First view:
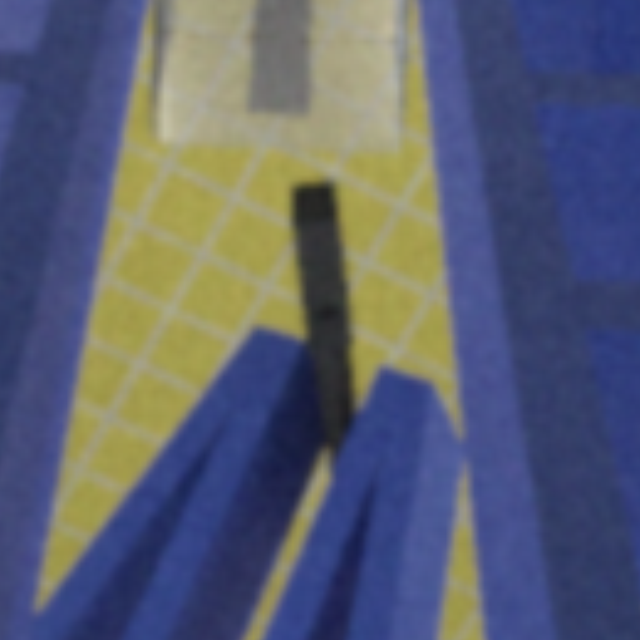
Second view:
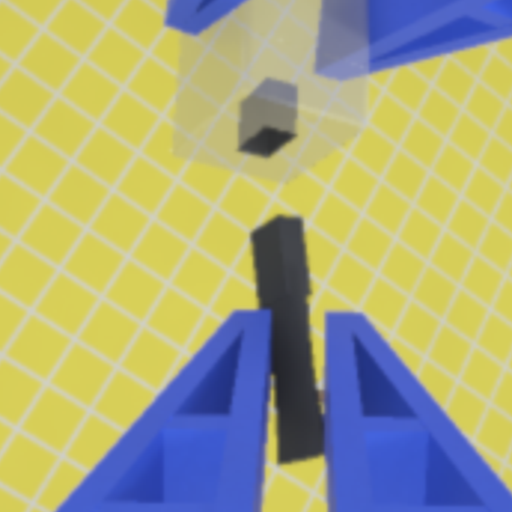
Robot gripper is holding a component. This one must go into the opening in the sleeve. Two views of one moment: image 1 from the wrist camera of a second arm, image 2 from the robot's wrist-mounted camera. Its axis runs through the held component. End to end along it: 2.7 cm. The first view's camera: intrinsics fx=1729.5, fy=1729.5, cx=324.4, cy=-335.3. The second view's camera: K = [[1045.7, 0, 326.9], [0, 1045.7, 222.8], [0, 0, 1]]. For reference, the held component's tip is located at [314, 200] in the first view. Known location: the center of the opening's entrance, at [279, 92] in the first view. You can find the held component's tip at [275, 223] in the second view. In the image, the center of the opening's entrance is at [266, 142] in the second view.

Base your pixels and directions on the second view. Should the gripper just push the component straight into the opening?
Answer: Not yet. Swing the component's back end 8.3° to the left and 3.9° toward the viewer, pivoting on its leading end. Shift the component 0.15 cm to the left and 0.32 cm toward the viewer. Then guide it straight in.
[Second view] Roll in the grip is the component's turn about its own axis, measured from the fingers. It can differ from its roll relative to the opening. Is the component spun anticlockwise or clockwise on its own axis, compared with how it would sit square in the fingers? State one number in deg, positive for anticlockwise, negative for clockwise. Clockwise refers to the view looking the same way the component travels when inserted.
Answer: -30.7
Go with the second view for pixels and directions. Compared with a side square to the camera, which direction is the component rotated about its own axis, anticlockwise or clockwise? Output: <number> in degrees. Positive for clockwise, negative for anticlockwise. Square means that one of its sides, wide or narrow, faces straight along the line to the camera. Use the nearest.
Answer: 31.7
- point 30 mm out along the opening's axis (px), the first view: [263, 485]
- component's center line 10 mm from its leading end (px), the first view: [329, 329]
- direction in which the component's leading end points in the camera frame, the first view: [-0.12, -0.98, -0.13]
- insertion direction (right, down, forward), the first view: [0.04, -0.99, -0.14]
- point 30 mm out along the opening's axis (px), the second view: [256, 393]
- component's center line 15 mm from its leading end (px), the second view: [290, 348]
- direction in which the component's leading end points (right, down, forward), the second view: [-0.12, -0.95, 0.29]
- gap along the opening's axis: 0.90 cm
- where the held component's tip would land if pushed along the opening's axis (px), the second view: [278, 154]
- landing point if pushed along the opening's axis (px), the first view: [319, 81]
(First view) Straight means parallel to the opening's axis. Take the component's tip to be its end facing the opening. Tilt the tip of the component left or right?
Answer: Right
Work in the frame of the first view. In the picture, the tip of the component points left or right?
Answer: left
